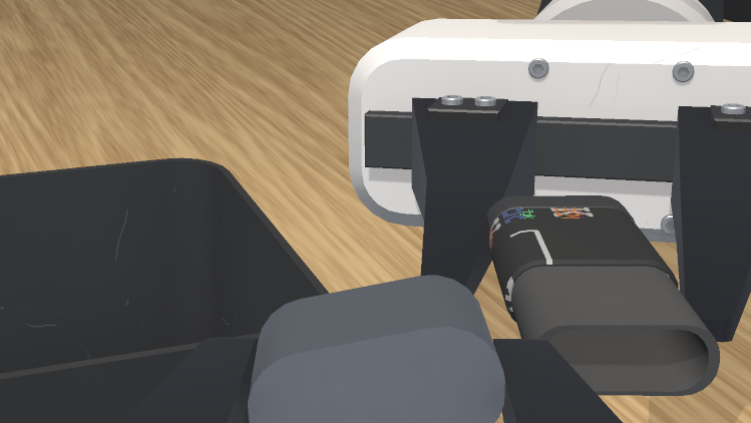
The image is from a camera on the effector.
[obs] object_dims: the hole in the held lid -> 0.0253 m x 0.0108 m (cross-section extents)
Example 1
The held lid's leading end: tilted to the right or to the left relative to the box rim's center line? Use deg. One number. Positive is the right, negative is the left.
-2
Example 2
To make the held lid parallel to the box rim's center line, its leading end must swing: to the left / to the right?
right
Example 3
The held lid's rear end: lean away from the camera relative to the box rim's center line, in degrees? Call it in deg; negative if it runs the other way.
1
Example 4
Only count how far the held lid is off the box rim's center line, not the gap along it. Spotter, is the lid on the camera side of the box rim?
Yes
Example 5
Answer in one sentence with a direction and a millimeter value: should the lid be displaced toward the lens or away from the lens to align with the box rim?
It should be displaced 11.8 mm away from the lens.
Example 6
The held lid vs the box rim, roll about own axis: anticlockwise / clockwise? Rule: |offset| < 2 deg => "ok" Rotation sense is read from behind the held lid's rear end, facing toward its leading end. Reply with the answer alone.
anticlockwise
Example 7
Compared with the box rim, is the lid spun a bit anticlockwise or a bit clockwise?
anticlockwise
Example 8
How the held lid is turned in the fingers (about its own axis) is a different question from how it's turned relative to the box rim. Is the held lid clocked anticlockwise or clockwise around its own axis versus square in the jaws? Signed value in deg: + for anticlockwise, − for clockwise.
11
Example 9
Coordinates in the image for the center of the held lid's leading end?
(371, 340)
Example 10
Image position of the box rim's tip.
(625, 360)
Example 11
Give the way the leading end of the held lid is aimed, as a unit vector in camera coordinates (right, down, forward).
[0.01, -0.30, 0.95]
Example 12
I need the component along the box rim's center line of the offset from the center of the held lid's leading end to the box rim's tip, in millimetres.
2.1
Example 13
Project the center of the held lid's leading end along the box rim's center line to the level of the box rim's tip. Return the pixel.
(371, 334)
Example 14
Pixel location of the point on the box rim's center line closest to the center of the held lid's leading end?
(628, 367)
